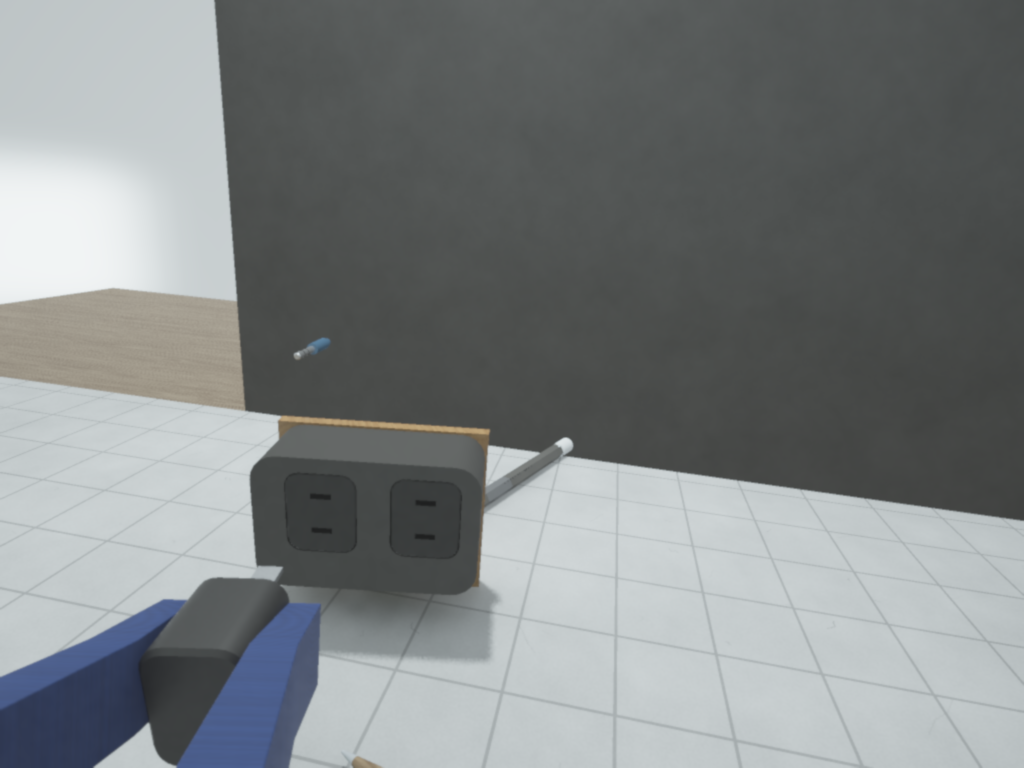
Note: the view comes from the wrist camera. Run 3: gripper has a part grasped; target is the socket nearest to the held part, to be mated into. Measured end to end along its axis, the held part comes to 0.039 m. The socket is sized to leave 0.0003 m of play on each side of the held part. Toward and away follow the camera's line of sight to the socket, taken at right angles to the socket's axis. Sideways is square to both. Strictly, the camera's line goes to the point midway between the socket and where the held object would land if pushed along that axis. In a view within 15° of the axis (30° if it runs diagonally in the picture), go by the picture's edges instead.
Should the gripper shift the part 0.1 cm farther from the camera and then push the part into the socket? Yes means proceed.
Yes. It's already straight, so go ahead.
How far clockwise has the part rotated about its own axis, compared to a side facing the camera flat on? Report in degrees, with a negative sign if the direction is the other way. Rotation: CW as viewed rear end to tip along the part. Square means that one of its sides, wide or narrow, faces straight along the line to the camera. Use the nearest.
-30
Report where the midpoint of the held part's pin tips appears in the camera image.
x=273, y=588
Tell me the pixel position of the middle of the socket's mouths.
x=321, y=513
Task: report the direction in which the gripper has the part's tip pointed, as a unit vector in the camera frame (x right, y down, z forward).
[-0.01, -0.31, 0.95]
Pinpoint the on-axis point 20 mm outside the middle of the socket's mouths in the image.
x=300, y=548
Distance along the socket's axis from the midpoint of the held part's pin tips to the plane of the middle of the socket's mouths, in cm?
4.0 cm
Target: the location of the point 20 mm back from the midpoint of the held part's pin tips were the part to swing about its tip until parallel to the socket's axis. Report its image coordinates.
x=239, y=643
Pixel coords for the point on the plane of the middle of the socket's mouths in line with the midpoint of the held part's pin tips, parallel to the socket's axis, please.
x=320, y=511
